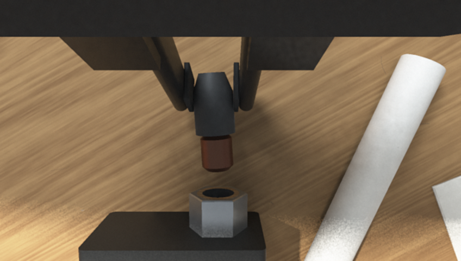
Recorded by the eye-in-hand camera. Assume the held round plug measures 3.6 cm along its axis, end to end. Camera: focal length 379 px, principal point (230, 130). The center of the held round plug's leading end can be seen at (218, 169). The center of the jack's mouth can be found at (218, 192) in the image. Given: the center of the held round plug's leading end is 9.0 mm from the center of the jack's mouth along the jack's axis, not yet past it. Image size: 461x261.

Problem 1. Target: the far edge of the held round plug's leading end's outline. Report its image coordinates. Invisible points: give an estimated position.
(218, 167)

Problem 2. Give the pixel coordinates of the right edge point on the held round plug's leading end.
(229, 168)

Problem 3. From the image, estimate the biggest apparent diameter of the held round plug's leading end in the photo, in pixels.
22

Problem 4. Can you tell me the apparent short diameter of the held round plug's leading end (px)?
5

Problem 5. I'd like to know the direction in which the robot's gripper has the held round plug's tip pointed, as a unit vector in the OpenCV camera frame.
[0.06, 0.99, 0.14]

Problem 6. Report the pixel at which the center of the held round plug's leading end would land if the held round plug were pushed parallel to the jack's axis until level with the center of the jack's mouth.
(218, 192)

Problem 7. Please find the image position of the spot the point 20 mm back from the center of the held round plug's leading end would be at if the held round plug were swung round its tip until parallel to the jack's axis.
(217, 117)

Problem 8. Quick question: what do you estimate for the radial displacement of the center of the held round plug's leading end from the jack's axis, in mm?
0.7
